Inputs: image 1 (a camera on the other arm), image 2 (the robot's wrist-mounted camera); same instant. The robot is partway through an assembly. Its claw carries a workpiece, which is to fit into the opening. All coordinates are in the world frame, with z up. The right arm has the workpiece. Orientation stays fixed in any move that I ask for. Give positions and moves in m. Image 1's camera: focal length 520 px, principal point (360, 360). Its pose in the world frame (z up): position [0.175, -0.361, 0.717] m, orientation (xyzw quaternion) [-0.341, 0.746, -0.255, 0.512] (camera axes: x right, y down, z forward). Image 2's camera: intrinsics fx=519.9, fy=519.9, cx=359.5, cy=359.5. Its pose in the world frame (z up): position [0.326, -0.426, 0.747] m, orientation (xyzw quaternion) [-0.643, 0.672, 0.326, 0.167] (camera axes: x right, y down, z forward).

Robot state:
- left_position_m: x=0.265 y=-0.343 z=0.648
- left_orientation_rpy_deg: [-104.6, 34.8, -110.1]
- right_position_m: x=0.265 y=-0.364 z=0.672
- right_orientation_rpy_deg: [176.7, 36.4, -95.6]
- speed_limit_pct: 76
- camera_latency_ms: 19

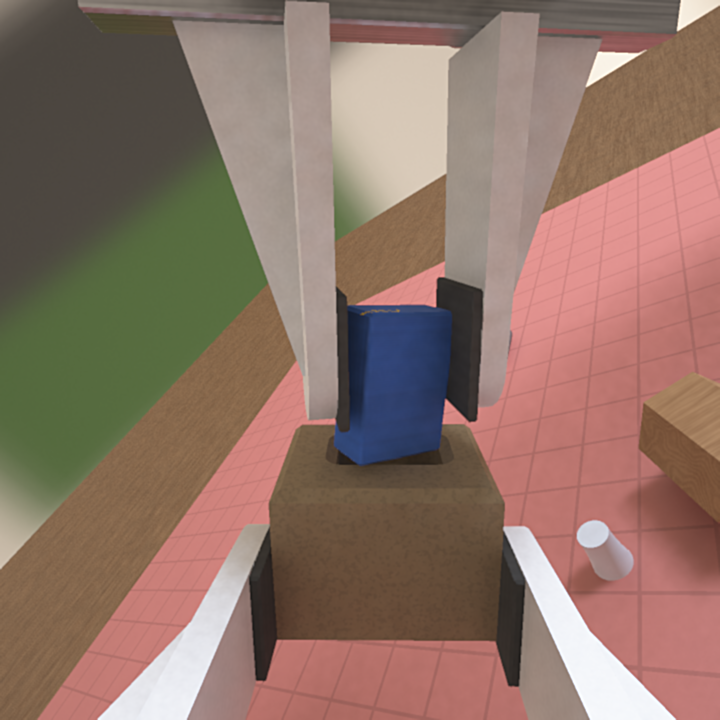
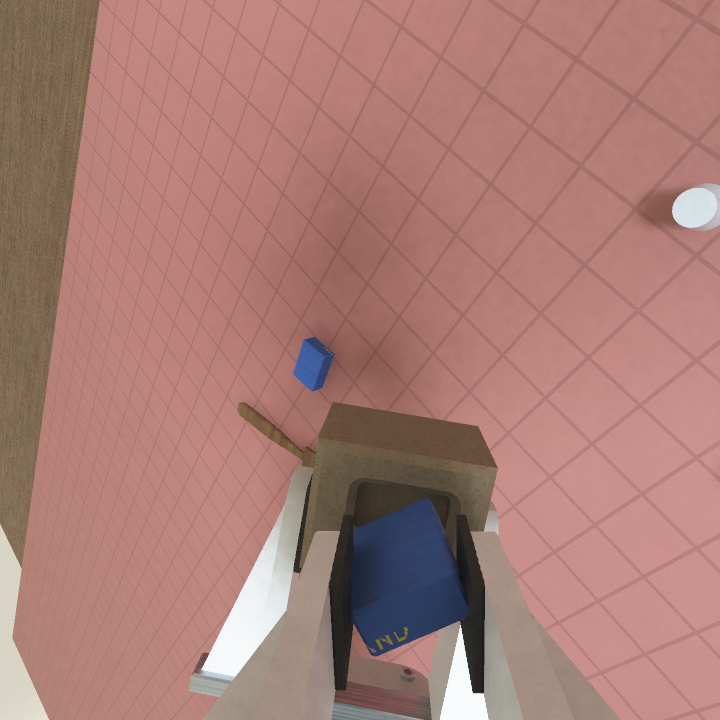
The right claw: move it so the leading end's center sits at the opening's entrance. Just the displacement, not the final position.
x=0.003 y=0.000 z=-0.002
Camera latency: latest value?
19 ms
